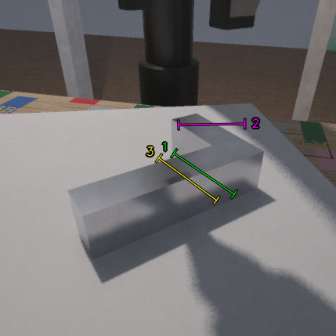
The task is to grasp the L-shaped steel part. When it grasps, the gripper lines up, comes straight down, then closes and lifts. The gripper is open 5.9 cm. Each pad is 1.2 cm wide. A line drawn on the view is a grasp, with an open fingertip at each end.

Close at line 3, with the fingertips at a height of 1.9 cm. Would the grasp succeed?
Yes
